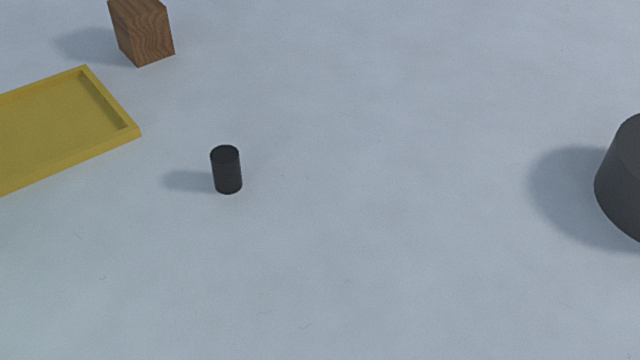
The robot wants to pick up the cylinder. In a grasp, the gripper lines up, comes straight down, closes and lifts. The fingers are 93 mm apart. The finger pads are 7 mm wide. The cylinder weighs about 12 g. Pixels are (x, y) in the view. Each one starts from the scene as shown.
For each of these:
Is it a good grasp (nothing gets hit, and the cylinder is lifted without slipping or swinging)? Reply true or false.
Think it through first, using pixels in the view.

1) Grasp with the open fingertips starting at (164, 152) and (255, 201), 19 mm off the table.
Way in: clear.
The fingers overlap it by 14 mm from their tips.
They meet a corner or a slope.
That's too steep for friction to hold.
Answer: false

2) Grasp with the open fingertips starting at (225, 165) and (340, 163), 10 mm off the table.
Way in: a finger hits the cylinder at (217, 147).
Answer: false

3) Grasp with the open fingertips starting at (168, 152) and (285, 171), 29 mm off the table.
Way in: clear.
The fingers overlap it by 5 mm from their tips.
Width at the pads: 21 mm
Once gripped, the pads press on it head-on.
Weight: about 12 g
Center of mass: (226, 169), 3 mm horizontally from the middle of where it's gripped
The pads can hold that.
Answer: true

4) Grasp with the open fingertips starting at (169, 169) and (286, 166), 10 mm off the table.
Way in: clear.
The fingers overlap it by 23 mm from their tips.
Width at the pads: 21 mm
Once gripped, the pads press on it about 5° from head-on.
Weight: about 12 g
Center of mass: (226, 169), 9 mm horizontally from the middle of where it's gripped
The pads can hold that.
Answer: true

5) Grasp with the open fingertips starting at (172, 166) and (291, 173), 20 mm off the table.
Way in: clear.
The fingers overlap it by 14 mm from their tips.
Width at the pads: 21 mm
Once gripped, the pads press on it head-on.
Weight: about 12 g
Center of mass: (226, 169), 3 mm horizontally from the middle of where it's gripped
The pads can hold that.
Answer: true

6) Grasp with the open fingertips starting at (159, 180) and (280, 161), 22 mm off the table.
Way in: clear.
The fingers overlap it by 12 mm from their tips.
Width at the pads: 21 mm
Once gripped, the pads press on it head-on.
Weight: about 12 g
Center of mass: (226, 169), 6 mm horizontally from the middle of where it's gripped
The pads can hold that.
Answer: true
